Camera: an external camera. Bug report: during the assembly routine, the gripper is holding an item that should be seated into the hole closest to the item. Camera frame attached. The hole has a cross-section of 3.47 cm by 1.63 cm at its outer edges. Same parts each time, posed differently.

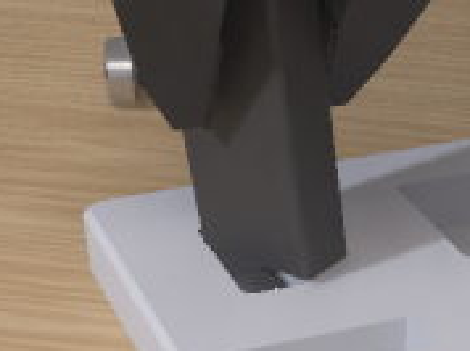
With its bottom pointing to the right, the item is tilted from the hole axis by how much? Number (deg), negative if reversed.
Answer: 5
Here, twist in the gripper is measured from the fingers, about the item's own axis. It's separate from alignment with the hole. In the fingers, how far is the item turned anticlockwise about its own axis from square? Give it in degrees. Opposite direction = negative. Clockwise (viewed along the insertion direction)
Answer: 28
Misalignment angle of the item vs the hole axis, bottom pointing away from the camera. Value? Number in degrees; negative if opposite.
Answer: 2
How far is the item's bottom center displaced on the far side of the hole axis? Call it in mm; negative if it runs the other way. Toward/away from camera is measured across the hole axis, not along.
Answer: -1.0
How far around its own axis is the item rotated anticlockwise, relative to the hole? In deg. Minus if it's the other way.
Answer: 28

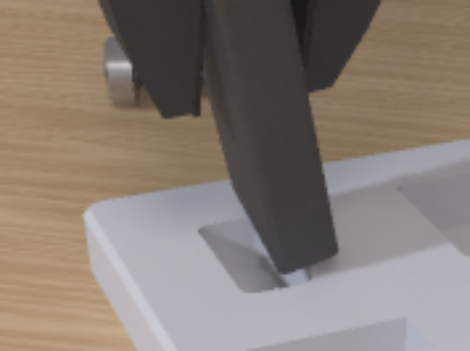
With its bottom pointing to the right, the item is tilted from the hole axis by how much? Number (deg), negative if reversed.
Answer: 8
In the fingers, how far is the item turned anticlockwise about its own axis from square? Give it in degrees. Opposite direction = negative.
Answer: -5
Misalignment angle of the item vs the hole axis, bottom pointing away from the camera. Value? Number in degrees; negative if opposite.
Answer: 17
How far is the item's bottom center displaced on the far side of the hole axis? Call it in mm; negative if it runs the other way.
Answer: 1.1
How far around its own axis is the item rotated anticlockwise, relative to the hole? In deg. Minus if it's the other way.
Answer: -1

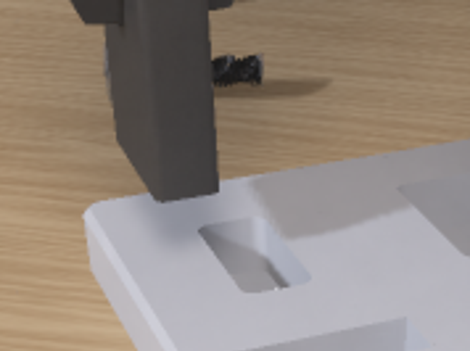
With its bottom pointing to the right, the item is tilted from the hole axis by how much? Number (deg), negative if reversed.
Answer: -1
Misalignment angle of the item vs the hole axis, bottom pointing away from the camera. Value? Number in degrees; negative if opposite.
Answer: 3
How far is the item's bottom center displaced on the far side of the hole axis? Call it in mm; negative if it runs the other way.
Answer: 6.5
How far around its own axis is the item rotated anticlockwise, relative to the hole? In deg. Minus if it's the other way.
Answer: 0

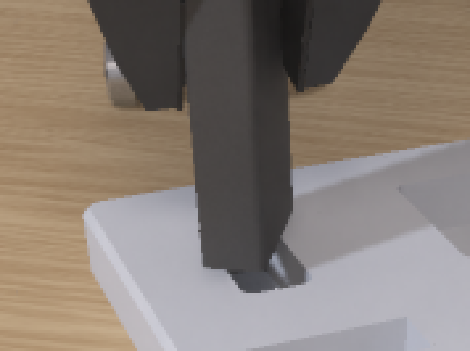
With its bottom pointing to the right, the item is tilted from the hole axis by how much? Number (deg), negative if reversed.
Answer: 0
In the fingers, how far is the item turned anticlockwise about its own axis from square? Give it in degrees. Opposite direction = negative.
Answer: -32
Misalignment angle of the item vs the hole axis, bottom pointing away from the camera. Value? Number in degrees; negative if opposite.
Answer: 0
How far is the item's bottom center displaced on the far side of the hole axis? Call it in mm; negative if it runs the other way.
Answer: 2.1
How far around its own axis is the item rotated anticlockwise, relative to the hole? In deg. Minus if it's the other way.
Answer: -32

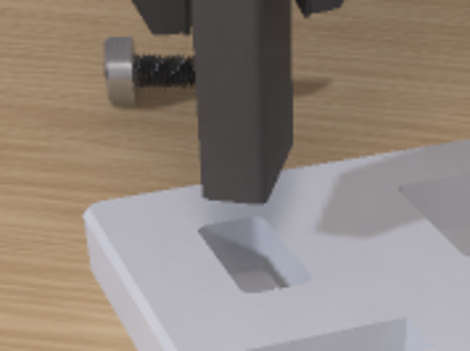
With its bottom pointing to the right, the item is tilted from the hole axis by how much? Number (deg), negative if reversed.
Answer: -1
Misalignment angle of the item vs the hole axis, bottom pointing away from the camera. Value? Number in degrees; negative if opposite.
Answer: 1
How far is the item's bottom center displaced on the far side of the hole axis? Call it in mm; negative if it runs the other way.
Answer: 7.1
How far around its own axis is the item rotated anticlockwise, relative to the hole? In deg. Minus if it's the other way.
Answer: -31

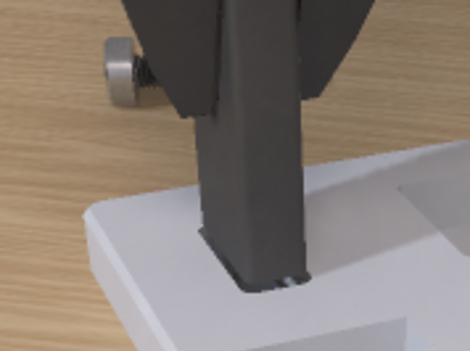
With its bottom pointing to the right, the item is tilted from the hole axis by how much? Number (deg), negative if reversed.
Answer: 0
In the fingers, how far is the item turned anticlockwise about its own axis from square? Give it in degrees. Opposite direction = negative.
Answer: 0
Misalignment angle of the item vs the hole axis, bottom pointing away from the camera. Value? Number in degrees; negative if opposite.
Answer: 0
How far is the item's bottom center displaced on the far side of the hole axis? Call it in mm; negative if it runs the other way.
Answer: 0.0
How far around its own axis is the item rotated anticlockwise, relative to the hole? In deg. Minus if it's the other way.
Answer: 0

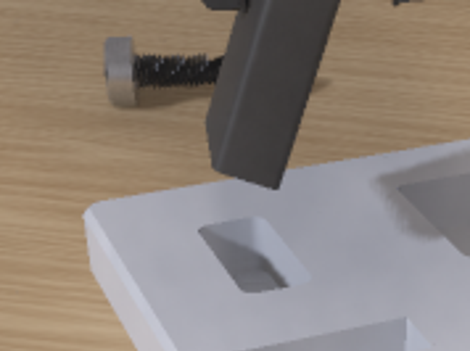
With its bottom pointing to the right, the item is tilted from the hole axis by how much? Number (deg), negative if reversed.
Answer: -21
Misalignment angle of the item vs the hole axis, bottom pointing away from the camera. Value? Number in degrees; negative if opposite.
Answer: -5
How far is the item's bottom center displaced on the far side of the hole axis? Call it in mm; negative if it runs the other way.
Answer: -3.6
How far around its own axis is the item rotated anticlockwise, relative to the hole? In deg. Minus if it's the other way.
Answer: -15

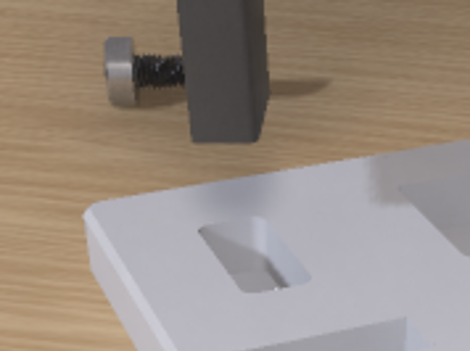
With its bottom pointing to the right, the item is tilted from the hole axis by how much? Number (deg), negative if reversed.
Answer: 1
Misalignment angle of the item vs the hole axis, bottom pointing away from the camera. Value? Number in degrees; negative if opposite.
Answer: -3
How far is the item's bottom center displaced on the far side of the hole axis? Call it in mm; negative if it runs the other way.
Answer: 11.4
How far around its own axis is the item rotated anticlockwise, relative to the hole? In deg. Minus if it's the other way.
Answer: -24
